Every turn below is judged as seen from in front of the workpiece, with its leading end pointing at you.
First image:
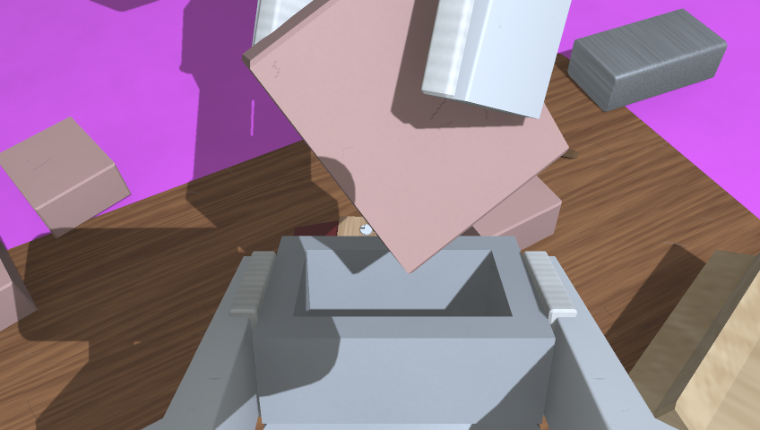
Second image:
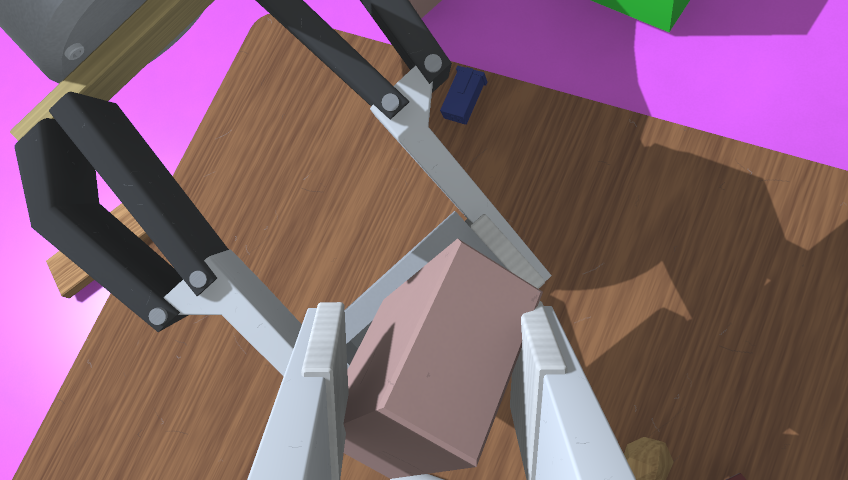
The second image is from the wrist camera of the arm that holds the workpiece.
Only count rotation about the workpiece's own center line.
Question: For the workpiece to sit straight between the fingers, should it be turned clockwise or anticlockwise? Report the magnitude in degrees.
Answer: 26 degrees clockwise
